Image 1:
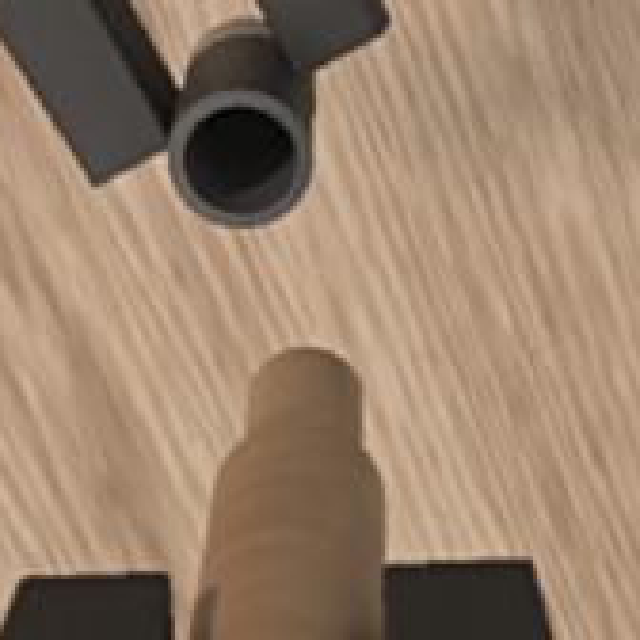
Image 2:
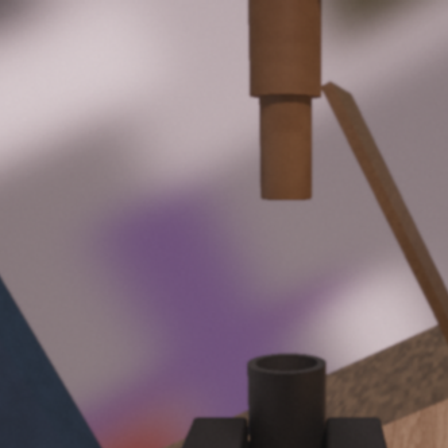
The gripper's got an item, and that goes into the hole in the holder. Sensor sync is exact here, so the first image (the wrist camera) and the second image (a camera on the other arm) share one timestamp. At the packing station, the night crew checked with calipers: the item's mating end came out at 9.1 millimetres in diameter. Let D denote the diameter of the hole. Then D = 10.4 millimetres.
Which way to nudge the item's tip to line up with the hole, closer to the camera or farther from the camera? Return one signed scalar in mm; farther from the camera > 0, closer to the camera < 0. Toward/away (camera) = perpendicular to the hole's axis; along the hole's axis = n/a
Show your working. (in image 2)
Image 2: tip at (286, 199), hole at (286, 362)
Image 1: tip at (306, 396), hole at (240, 160)
Let g be the gap along the axis, d the offset away from image 2's camera, and s the offset to the right in image 2
s ≈ 0.2 mm
In image 2 it looks 28.6 mm out along the axis: 0.97 g + 0.26 d = 28.6
In image 1 it looks 7.5 mm across the axis (right is positive): 0.64 d - 0.77 s = 7.5
Solving: g = 26.3 mm, d = 12.0 mm
Answer: -12.0

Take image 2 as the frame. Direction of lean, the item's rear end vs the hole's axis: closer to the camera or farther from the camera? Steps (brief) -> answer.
Tip at (286, 199)
30 mm back along its center line: (284, 14)
If it were straight, that would be at (284, 15)
The difference has a component of 1.4 px closer to the camera
At about 1.43 px/mm, that's 1.4 / 1.43 = 1.0 mm
Its rear end leans asin(1.0 / 30) = 2° that way, so its tip points farther from the camera
Answer: closer
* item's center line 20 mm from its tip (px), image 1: (297, 519)
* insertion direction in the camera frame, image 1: [-0.02, -0.39, 0.92]
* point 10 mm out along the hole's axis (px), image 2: (286, 303)
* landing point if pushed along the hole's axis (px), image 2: (287, 345)
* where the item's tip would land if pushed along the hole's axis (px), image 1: (310, 267)

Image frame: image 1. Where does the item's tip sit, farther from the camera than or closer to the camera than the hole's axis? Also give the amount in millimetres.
9.8 mm farther

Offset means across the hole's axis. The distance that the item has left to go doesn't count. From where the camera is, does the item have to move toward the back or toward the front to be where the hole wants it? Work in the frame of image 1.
front
